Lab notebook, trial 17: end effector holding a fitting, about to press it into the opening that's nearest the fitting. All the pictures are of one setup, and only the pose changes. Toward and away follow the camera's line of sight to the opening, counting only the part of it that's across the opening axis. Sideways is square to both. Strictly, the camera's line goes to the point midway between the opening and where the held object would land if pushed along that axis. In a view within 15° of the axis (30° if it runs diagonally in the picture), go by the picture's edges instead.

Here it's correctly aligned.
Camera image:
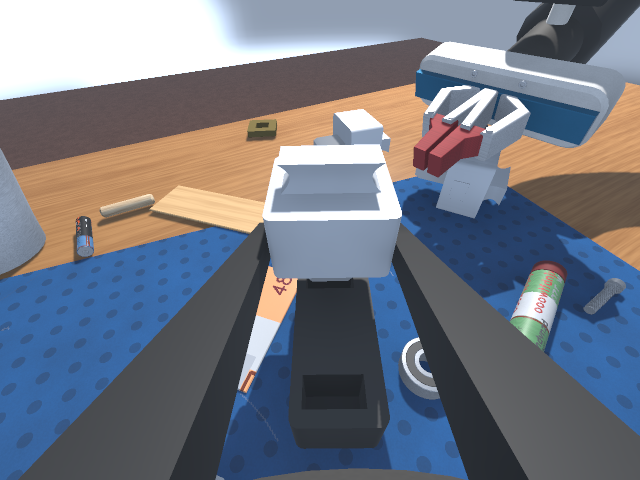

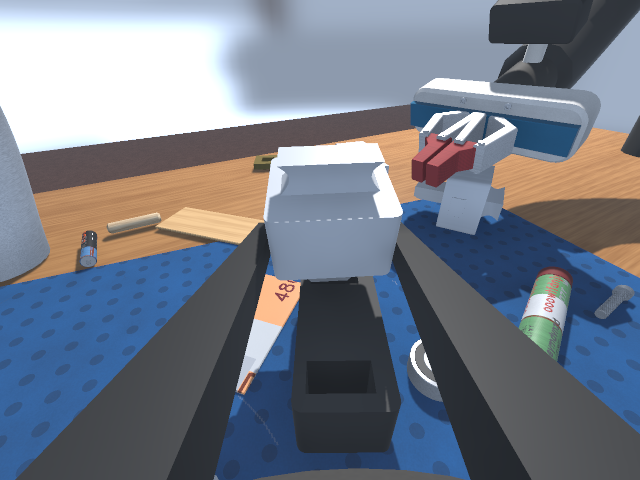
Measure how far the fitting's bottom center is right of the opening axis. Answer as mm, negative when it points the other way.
-2.7
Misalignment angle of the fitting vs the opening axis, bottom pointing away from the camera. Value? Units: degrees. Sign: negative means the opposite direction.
9.9
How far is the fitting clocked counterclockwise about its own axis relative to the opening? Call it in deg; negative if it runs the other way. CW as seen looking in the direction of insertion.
2.8
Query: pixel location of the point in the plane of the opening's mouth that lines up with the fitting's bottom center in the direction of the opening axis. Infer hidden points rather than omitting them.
x=328, y=276
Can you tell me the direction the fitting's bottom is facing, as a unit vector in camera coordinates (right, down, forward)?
[0.02, 0.72, 0.69]

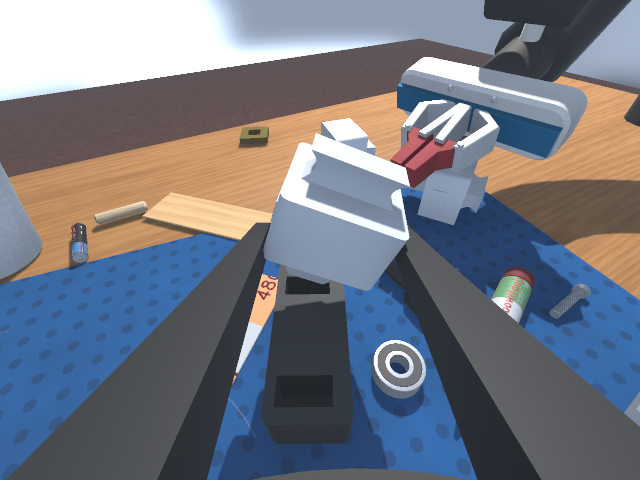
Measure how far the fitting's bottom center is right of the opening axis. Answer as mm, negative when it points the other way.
0.1
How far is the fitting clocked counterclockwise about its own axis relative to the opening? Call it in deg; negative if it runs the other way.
-6.8
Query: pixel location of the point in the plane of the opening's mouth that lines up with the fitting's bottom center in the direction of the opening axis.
x=308, y=290
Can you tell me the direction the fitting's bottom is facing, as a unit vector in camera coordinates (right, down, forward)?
[-0.33, 0.69, 0.65]

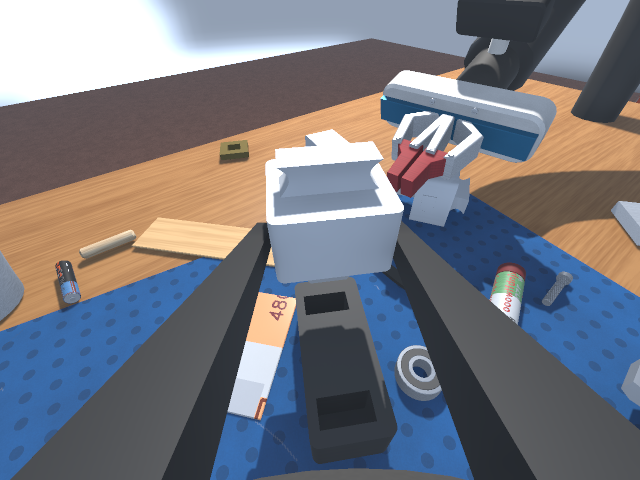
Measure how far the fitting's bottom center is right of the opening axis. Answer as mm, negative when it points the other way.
0.8
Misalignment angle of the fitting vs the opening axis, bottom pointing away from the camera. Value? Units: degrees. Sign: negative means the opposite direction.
-0.4
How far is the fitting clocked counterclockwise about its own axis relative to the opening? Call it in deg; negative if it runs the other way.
0.0
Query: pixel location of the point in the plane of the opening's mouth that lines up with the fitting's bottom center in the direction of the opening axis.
x=327, y=301
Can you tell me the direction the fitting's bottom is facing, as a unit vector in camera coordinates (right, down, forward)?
[0.02, 0.73, 0.69]

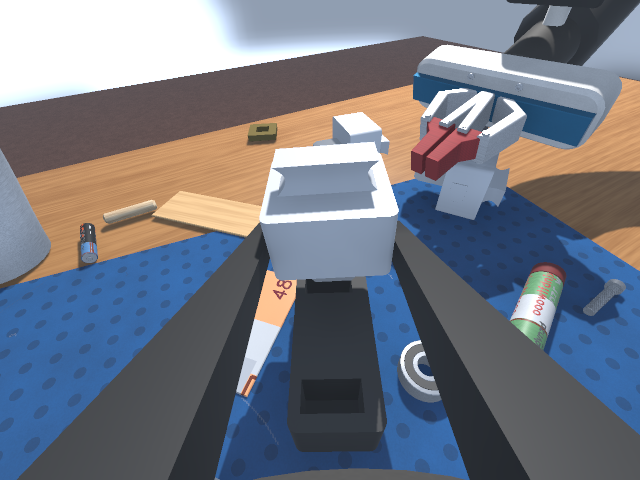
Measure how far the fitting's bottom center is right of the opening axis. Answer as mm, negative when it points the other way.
2.9
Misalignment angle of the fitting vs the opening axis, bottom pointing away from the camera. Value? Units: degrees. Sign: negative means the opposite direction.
0.0
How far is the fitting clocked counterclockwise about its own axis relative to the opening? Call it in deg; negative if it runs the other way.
0.0
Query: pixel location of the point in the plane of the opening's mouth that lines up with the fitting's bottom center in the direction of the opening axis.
x=333, y=282
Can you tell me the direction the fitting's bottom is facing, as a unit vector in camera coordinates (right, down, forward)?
[0.08, 0.72, 0.69]

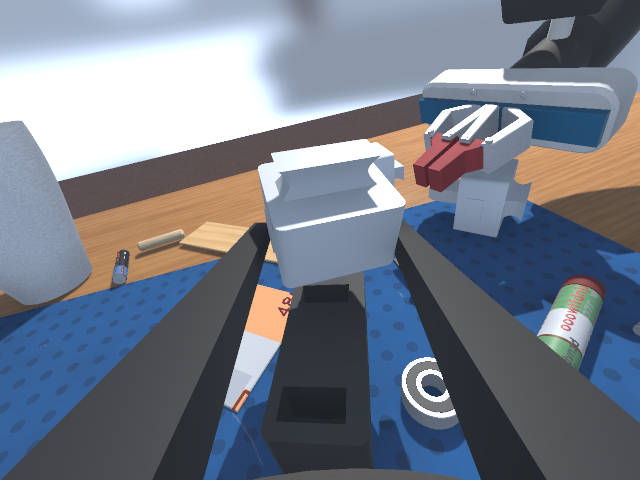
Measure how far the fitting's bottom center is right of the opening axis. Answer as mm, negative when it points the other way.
2.4
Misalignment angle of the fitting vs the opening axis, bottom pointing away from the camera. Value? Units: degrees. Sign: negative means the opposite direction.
10.1
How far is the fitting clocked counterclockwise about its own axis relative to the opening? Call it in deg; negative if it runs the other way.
21.2
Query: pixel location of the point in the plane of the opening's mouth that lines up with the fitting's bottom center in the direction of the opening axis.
x=327, y=285
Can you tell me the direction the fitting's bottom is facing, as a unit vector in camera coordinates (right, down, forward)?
[0.02, 0.72, 0.69]

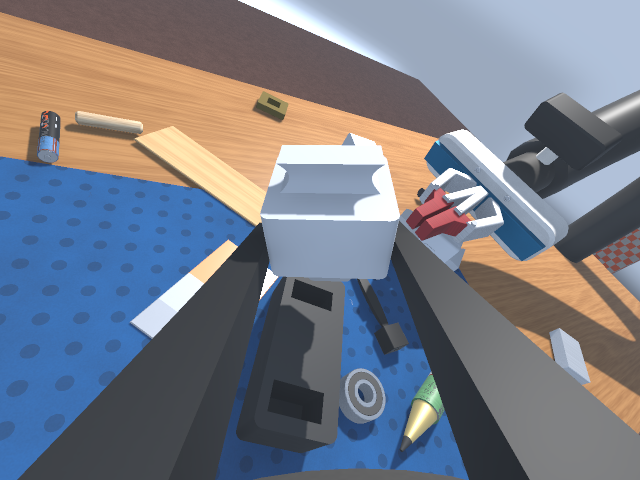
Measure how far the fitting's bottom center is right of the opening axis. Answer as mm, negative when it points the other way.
-0.1
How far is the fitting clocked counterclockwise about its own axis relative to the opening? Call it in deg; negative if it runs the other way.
3.0
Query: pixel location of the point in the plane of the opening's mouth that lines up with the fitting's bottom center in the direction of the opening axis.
x=312, y=295
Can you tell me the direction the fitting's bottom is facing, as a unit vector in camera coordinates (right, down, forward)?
[0.02, 0.72, 0.69]

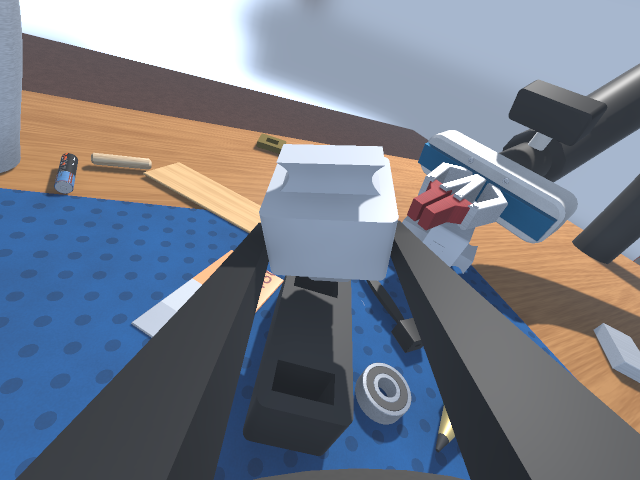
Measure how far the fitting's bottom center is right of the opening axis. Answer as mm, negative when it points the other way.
4.7
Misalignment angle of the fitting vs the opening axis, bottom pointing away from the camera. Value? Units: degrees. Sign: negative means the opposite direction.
13.5
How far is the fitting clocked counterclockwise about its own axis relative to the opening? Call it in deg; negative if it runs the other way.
0.6
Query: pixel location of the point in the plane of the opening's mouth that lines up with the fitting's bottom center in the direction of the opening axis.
x=322, y=289
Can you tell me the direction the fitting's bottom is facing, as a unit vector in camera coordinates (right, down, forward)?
[0.02, 0.72, 0.69]
